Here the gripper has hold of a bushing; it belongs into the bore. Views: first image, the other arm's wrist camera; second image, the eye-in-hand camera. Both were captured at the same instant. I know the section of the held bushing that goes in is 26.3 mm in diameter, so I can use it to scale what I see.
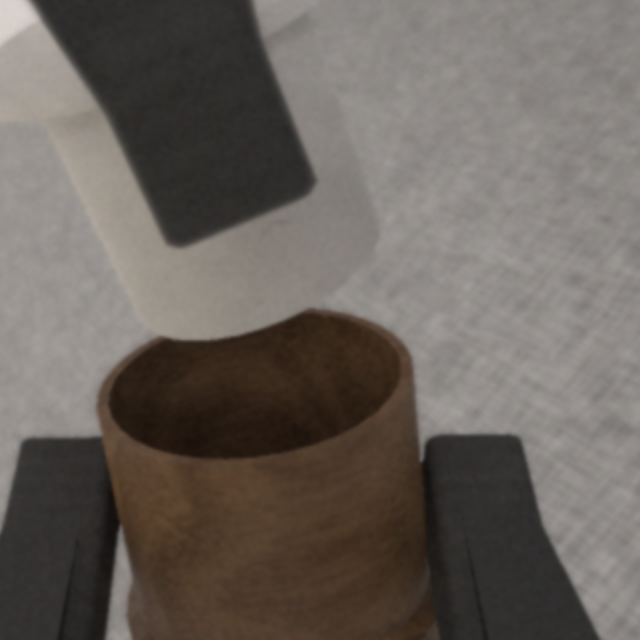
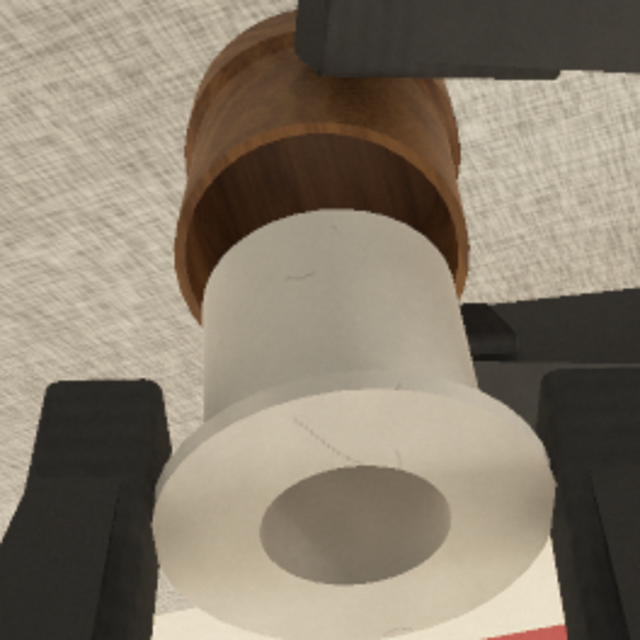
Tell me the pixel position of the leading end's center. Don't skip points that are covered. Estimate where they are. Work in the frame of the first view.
(255, 260)

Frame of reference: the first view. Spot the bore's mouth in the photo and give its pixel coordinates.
(253, 376)

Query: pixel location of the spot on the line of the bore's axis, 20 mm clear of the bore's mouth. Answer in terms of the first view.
(228, 200)

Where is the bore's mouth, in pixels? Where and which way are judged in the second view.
(321, 258)

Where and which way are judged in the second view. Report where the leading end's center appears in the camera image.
(329, 306)

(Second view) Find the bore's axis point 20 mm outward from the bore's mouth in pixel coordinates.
(320, 355)

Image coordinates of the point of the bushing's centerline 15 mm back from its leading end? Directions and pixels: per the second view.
(342, 417)

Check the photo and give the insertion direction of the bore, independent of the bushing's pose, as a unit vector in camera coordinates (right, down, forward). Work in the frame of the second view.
[0.02, -0.41, 0.91]

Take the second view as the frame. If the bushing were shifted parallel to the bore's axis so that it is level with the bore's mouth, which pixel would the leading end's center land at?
(328, 244)

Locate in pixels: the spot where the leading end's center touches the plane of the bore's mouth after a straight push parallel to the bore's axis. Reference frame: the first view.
(272, 377)

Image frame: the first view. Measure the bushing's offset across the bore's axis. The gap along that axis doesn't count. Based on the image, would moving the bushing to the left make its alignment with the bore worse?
No

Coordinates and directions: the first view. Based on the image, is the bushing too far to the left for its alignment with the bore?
No

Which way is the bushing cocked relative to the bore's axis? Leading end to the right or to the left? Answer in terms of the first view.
right

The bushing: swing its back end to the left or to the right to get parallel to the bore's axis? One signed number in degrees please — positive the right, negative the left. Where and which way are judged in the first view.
13.1

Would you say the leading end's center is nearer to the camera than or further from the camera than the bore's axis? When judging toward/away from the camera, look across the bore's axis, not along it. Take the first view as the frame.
nearer

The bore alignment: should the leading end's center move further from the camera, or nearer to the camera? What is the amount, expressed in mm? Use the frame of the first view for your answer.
0.8 mm further

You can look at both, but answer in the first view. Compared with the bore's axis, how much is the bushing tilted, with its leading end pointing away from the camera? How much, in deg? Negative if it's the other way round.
5.3

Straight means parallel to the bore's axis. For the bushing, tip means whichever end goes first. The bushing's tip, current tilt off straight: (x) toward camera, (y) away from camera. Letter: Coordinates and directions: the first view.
y

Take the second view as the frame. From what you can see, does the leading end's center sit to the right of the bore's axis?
yes

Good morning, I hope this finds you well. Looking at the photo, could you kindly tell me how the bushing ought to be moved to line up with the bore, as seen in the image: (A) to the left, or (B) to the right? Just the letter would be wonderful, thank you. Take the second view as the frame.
A
